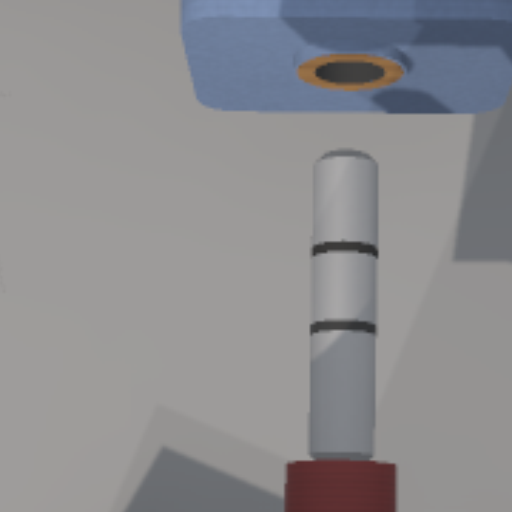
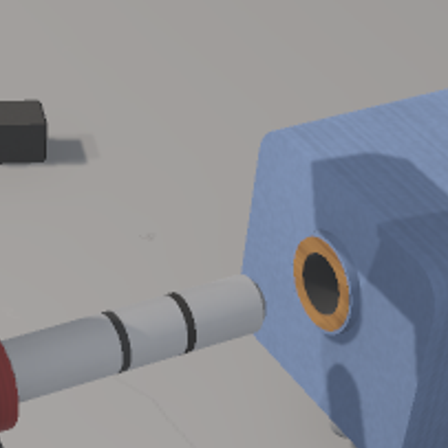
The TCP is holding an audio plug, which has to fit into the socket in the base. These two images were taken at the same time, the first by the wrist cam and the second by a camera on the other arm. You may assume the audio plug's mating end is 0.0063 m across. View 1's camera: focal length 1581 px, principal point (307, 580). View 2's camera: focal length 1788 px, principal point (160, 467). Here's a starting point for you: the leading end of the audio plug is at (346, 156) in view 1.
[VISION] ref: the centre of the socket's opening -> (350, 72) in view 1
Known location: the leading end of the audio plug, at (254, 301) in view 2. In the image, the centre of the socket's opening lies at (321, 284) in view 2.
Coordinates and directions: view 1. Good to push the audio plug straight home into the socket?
Yes. It's lined up and straight, so push it straight in.
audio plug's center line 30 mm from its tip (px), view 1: (341, 465)
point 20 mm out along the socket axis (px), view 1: (347, 277)
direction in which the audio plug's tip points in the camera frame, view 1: [0.02, -1.00, 0.02]
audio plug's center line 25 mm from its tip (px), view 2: (40, 363)
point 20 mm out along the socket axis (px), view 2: (157, 331)
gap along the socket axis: 8 mm
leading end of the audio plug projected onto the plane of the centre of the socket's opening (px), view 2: (319, 282)
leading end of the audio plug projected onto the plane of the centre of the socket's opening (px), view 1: (347, 72)
